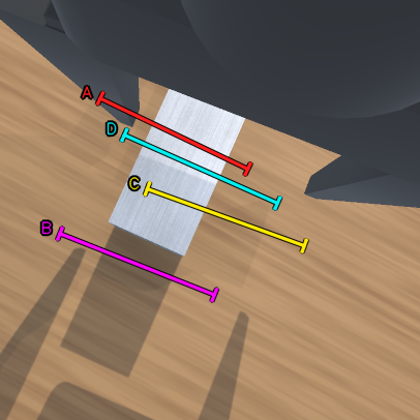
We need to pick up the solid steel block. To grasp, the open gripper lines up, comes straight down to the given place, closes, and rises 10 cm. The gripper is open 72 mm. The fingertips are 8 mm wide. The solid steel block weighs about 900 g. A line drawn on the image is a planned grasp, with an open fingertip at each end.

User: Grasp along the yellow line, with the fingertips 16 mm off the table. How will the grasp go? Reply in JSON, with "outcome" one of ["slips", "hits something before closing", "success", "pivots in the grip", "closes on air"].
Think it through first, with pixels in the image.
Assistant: Open fingertips: [147, 188] and [304, 245]
Way in: a finger hits the solid steel block at [143, 189].
Answer: {"outcome": "hits something before closing"}
